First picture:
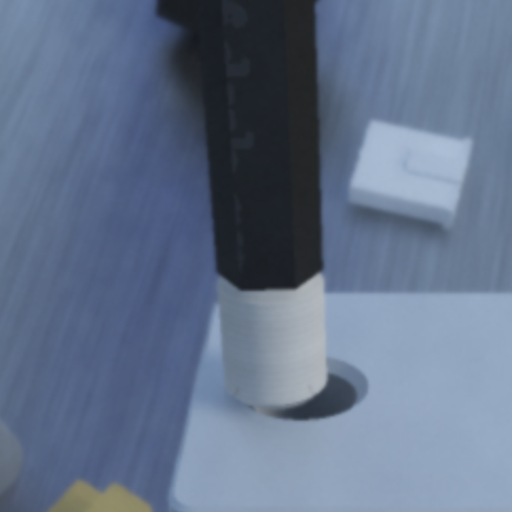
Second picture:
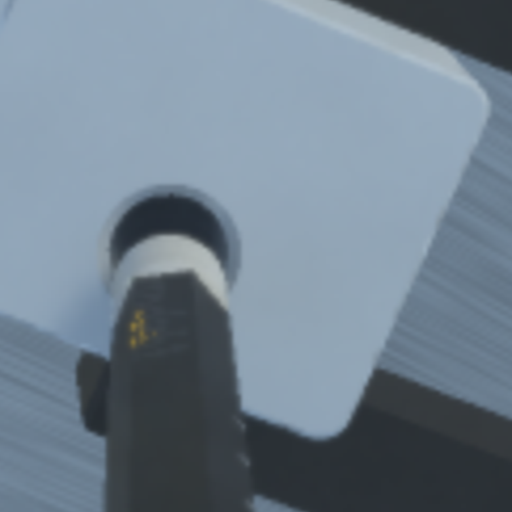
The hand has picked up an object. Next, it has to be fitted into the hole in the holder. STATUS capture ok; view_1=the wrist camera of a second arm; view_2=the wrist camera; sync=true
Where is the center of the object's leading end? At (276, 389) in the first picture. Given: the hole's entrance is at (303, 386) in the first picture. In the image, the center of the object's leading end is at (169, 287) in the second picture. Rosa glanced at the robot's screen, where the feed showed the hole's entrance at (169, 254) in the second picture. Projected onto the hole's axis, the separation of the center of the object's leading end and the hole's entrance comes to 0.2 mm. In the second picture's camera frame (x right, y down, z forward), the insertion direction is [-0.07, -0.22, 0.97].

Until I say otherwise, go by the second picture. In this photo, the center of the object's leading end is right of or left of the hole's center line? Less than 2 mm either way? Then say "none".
none
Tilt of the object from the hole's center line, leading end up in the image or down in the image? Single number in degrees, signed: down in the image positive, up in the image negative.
0
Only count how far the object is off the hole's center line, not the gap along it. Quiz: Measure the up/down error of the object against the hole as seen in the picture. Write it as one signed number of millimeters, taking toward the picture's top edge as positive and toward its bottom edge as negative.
-3 mm
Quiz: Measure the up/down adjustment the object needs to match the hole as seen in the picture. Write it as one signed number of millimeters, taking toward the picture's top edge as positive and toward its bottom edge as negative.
+3 mm
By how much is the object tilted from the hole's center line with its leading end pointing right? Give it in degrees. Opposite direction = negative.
1
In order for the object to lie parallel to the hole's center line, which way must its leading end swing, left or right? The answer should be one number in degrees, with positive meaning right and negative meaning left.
-1
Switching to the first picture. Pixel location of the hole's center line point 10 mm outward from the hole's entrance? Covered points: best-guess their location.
(300, 286)
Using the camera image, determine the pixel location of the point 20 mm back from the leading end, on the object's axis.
(264, 177)
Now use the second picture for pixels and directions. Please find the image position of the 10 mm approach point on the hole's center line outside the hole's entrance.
(173, 284)
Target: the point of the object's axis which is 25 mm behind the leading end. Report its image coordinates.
(172, 369)
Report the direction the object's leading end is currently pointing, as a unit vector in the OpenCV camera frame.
[-0.05, -0.21, 0.98]
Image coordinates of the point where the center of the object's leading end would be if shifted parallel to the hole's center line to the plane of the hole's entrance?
(168, 286)
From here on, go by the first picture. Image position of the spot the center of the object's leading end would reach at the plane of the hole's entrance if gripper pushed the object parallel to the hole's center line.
(276, 392)
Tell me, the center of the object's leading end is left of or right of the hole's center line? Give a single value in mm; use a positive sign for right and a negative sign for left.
-3
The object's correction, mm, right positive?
3 mm
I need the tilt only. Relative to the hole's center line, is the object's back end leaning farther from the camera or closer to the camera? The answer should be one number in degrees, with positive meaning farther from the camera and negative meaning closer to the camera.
1
